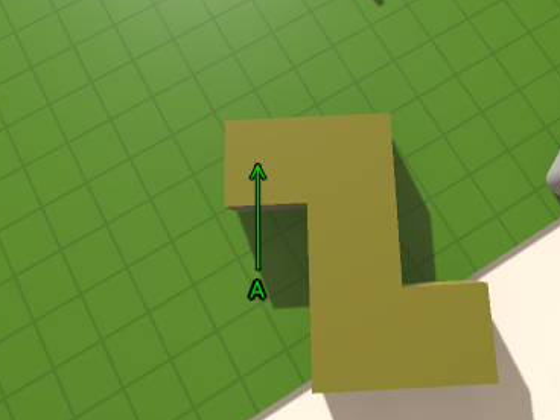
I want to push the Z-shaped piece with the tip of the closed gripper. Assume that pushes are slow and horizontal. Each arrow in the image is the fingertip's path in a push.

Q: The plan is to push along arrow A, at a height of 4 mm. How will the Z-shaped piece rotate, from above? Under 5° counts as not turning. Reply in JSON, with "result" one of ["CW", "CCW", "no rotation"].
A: {"result": "CW"}
